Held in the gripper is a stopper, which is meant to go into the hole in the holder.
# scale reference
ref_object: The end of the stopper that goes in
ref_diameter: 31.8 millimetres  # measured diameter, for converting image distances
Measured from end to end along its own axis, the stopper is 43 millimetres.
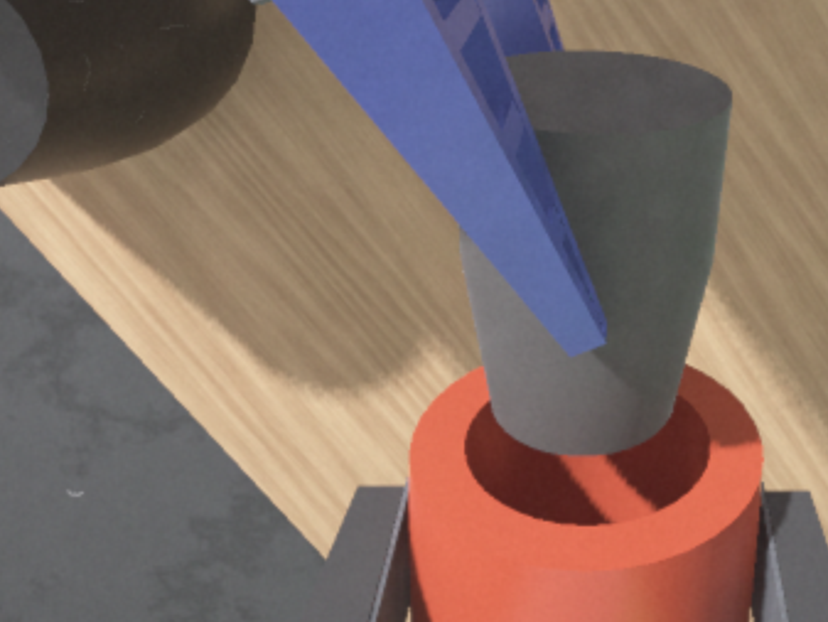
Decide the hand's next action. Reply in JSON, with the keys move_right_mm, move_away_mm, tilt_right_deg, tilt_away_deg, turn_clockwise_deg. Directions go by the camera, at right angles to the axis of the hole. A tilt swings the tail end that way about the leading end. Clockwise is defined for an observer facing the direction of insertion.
{"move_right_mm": 1.0, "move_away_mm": -1.8, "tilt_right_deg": 0, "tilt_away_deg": 1, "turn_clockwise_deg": 0}
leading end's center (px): (583,396)
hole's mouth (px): (588,437)
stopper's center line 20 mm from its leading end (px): (588,257)
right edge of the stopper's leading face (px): (673,397)
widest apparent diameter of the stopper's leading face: 182 px
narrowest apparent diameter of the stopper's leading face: 109 px
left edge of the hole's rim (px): (465,436)
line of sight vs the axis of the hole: 54°
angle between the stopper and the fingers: 25°
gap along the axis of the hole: 5 mm
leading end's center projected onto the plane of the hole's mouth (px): (581,429)
